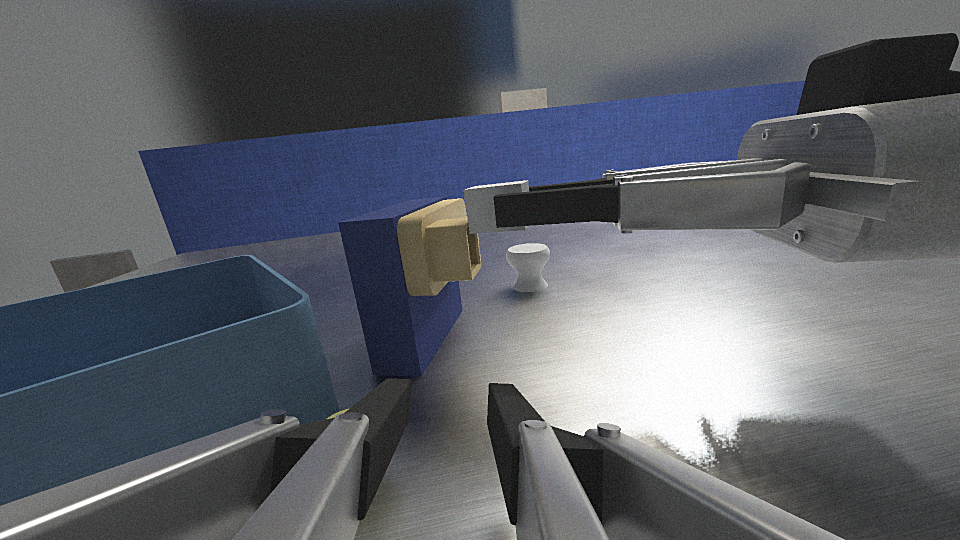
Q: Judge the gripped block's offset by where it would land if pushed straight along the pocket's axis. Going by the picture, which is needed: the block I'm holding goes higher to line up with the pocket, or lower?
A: lower
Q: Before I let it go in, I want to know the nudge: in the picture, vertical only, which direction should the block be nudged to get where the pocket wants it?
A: Down
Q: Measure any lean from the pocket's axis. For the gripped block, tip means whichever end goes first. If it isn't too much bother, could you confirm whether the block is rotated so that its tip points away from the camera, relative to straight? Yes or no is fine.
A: Yes
